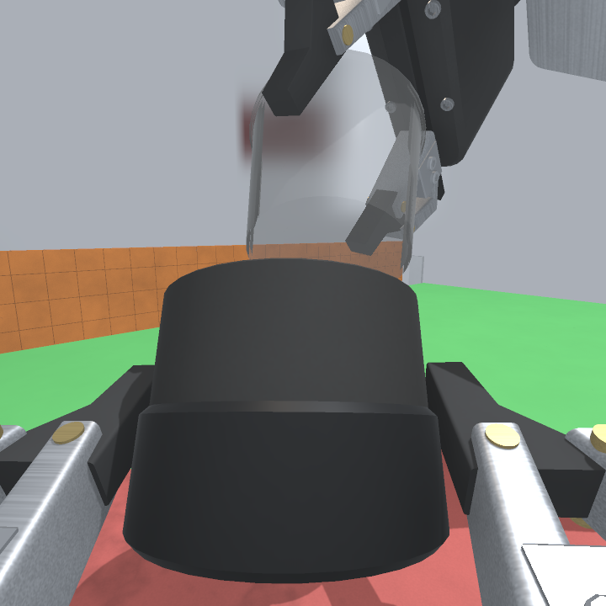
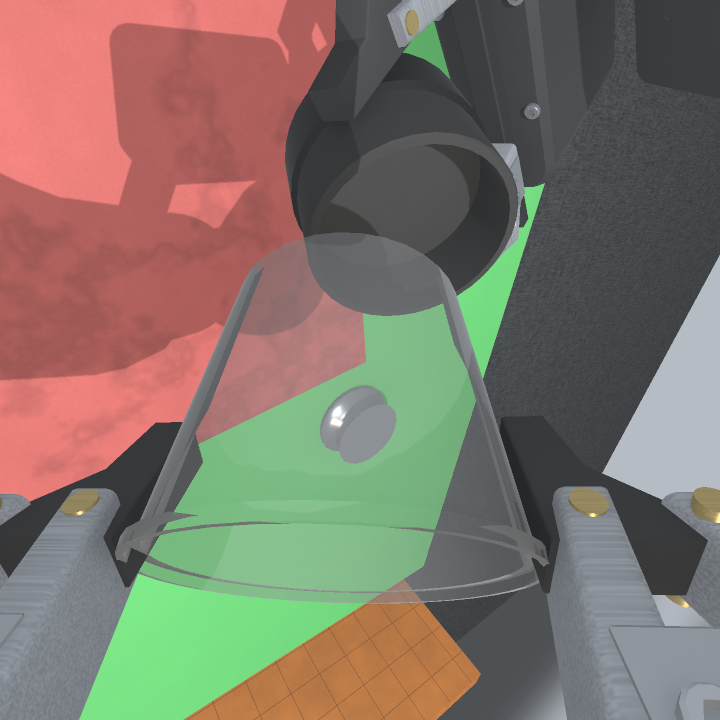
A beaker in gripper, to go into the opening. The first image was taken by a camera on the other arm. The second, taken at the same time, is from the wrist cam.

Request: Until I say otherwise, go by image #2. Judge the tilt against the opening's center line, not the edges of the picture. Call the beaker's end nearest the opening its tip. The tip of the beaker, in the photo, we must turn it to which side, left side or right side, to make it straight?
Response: left
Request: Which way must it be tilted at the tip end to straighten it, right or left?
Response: left
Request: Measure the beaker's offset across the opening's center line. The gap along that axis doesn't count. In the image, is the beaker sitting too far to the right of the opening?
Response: No
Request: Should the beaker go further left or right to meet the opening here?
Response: right
